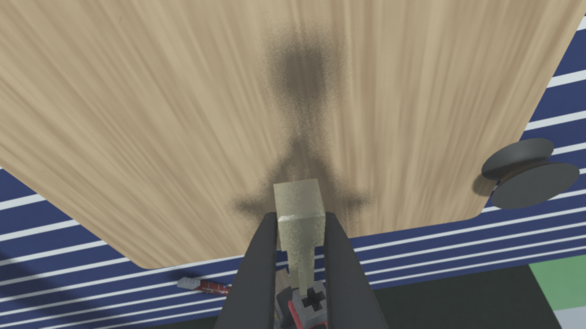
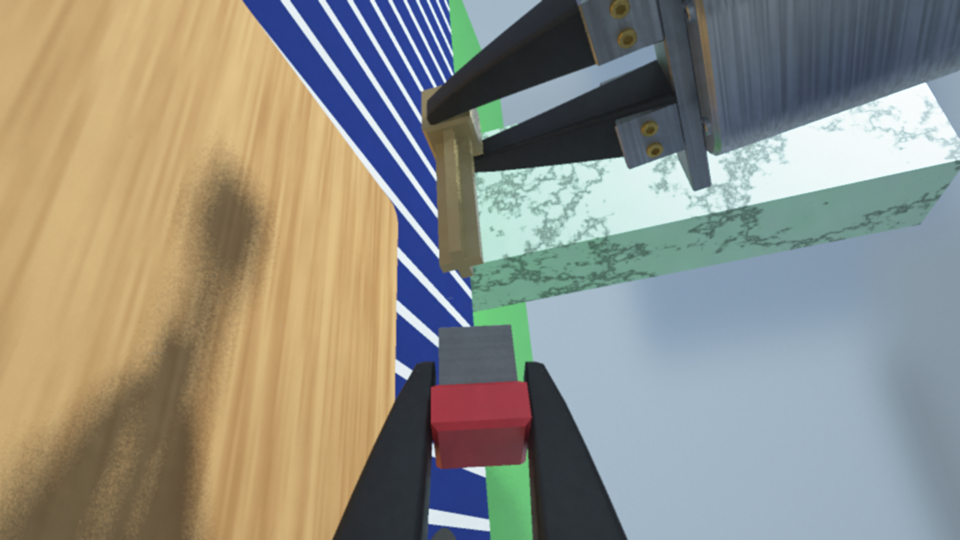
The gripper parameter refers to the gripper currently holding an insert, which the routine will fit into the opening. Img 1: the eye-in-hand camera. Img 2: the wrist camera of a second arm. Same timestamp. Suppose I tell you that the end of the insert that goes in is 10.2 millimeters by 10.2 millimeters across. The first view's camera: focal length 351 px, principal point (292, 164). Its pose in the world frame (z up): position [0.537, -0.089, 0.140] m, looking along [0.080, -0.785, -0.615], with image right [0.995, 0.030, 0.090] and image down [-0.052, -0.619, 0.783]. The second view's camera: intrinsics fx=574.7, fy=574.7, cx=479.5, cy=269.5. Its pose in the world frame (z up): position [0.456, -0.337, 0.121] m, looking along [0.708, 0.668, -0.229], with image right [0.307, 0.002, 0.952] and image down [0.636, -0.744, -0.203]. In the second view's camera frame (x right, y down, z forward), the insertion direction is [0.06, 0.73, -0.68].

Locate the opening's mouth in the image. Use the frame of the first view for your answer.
(313, 299)

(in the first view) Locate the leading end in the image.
(302, 283)

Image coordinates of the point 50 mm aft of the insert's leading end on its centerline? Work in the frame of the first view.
(299, 224)

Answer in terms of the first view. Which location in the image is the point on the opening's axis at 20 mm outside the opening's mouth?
(316, 282)

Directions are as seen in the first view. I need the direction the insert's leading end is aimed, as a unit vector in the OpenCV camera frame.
[0.04, 0.66, 0.75]

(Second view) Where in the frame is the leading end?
(461, 264)

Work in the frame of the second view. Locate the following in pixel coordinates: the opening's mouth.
(474, 346)

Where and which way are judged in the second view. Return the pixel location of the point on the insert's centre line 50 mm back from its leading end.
(452, 134)

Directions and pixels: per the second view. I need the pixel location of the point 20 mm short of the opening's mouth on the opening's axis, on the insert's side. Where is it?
(470, 279)

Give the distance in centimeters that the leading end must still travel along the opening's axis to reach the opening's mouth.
1.9 cm

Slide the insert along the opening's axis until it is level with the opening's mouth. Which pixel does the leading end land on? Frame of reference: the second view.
(465, 329)

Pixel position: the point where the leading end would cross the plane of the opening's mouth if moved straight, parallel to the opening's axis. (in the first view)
(300, 300)

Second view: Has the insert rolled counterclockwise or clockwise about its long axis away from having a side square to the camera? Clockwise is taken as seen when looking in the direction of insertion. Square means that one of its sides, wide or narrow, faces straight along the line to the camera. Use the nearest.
clockwise

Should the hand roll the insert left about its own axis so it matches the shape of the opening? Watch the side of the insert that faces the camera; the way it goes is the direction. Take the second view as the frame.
no

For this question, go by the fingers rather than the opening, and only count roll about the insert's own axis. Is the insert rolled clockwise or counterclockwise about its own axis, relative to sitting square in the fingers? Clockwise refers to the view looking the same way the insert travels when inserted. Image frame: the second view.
counterclockwise

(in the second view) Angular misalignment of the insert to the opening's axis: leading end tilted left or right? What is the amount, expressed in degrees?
right, 1 deg

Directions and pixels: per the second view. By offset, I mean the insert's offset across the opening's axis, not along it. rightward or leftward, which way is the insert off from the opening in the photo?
leftward

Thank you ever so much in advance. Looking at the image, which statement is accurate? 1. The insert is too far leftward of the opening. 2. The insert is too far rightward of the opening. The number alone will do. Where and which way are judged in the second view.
1

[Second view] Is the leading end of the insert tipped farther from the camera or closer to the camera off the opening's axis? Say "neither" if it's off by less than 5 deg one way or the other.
neither

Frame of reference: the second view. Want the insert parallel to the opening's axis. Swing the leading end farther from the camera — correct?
no

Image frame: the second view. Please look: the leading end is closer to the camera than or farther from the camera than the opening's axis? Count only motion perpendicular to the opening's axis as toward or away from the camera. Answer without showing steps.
closer

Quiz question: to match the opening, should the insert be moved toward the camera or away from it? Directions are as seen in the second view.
Away from it

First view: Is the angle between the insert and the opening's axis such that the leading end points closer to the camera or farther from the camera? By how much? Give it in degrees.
farther, 1 deg
